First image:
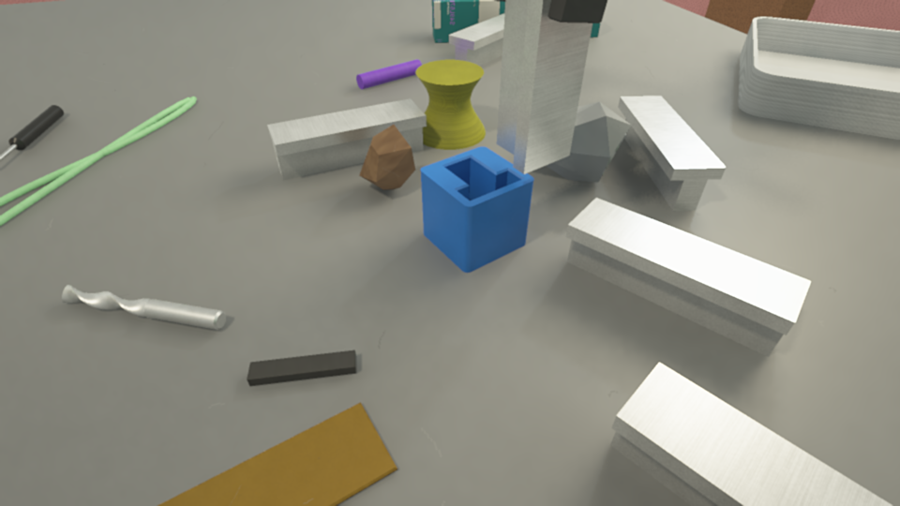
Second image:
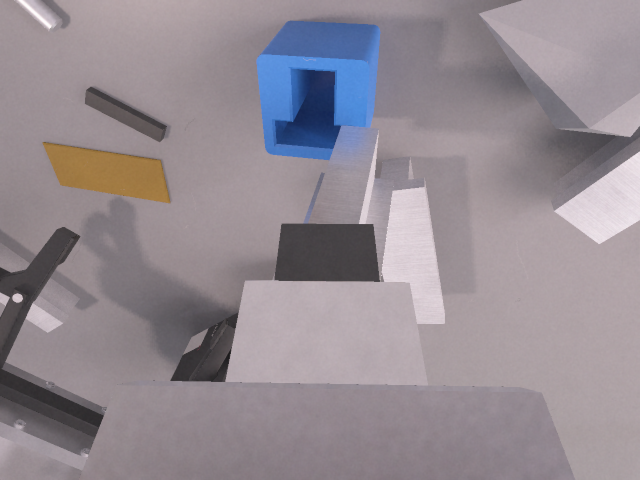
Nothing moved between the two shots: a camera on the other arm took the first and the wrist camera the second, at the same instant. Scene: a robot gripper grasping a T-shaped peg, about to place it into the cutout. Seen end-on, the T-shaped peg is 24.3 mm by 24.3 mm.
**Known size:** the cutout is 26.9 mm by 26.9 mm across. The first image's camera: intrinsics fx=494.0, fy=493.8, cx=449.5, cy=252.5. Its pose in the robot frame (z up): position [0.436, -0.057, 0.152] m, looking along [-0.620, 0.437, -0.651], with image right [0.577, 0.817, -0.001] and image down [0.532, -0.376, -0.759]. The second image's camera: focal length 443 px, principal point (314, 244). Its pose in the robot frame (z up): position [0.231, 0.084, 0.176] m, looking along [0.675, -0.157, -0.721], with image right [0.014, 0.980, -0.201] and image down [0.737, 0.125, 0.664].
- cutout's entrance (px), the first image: (476, 173)
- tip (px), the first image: (526, 152)
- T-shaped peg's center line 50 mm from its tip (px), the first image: (540, 21)
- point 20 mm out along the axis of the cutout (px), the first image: (478, 129)
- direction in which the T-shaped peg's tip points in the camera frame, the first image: [0.00, 0.76, 0.65]
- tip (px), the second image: (358, 161)
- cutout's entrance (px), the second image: (312, 112)
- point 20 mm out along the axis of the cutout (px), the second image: (299, 142)
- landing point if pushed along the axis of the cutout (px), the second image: (361, 146)
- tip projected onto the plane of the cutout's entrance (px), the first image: (524, 172)

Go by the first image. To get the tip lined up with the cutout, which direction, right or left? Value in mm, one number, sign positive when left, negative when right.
20

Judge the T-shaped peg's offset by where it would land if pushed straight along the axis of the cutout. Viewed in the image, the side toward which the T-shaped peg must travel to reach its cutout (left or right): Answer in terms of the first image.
Left

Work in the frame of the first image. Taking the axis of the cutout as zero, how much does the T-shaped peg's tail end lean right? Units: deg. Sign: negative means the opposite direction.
0

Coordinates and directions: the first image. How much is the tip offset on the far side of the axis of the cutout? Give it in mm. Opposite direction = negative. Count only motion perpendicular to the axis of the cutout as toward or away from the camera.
3
